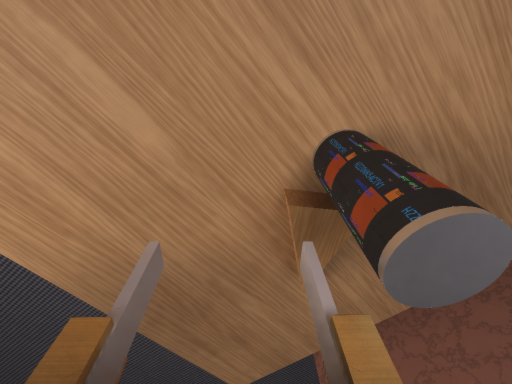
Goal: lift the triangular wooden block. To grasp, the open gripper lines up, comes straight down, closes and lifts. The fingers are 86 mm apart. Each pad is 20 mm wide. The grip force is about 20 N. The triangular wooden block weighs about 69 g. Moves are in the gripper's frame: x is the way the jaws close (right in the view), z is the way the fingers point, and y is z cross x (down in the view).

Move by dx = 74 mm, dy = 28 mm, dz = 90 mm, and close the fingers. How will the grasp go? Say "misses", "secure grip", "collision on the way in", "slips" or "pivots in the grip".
secure grip

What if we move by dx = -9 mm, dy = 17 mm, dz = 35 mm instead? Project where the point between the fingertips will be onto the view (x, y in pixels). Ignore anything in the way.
(224, 240)

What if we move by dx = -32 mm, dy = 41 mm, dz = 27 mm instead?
(195, 270)

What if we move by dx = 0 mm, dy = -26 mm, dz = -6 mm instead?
(230, 224)

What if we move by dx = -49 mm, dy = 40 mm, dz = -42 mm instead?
(138, 364)

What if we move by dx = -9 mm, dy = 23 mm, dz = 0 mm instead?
(219, 280)

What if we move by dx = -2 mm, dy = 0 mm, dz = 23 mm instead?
(231, 231)

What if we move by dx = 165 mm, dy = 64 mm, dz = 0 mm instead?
(452, 318)

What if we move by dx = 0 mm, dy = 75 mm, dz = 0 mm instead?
(234, 329)
